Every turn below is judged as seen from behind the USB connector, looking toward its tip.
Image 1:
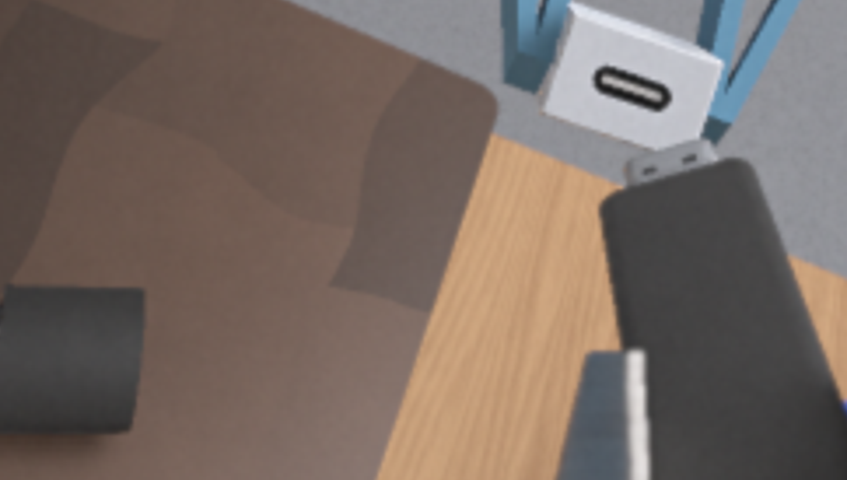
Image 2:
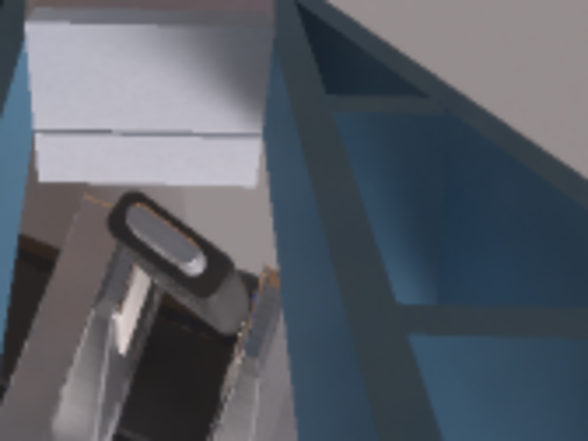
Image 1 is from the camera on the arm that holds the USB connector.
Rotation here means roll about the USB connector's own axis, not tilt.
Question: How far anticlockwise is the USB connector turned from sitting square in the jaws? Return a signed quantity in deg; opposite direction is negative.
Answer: 15.3
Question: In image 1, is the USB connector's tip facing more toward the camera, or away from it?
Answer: away
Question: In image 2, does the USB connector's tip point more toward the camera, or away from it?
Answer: toward
